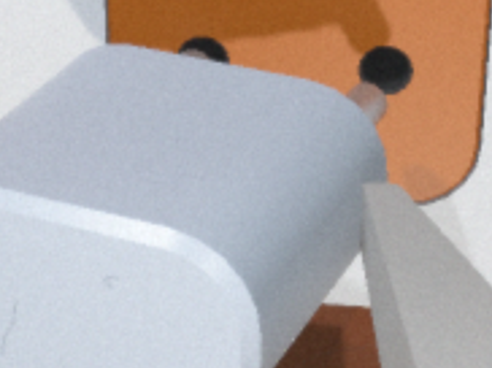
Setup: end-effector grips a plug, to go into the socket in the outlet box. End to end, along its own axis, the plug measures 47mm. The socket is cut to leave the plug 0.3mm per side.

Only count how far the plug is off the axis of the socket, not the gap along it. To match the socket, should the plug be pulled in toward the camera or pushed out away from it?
Pulled in

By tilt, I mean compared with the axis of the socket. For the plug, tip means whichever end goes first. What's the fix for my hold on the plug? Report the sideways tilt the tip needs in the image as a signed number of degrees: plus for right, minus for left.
-17°

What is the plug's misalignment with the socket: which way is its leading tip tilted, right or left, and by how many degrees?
Right, 17 degrees

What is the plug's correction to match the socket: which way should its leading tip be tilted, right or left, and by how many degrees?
Left, 17 degrees

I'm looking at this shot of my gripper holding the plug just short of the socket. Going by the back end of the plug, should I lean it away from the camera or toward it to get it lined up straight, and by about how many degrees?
Toward the camera, 3°

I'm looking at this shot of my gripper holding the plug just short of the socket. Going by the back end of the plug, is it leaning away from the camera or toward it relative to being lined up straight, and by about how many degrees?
Away from the camera, 3°

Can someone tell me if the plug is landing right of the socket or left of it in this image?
It's landing left of it.
